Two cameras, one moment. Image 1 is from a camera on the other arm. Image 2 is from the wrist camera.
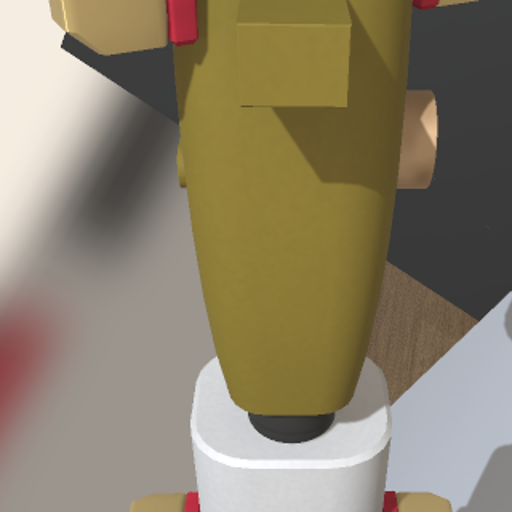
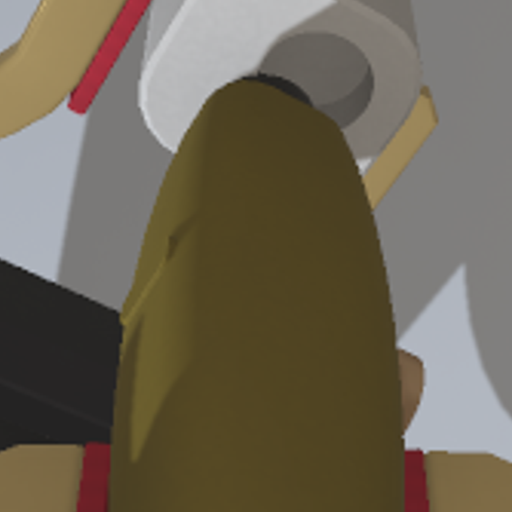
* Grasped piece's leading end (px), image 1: x=291, y=414
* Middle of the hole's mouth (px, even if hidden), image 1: x=310, y=384
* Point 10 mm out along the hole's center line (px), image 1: x=311, y=322
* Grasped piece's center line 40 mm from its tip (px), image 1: x=291, y=88
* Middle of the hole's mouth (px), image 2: x=315, y=84
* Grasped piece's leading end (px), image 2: x=262, y=119
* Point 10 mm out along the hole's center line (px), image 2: x=317, y=137
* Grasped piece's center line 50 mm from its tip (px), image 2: x=256, y=473
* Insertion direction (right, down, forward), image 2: [-0.01, -0.60, 0.80]
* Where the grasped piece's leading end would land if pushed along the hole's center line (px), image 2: x=262, y=119
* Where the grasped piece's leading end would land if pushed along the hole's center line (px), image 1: x=291, y=415

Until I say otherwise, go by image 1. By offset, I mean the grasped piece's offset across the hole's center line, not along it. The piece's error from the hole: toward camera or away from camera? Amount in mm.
Toward camera, 6 mm.

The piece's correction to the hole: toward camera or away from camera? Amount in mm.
Away from camera, 6 mm.

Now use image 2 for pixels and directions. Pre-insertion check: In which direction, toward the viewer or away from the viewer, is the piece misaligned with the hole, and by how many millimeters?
Away from the viewer, 4 mm

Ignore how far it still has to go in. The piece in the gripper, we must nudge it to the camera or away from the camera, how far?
To the camera, 4 mm.
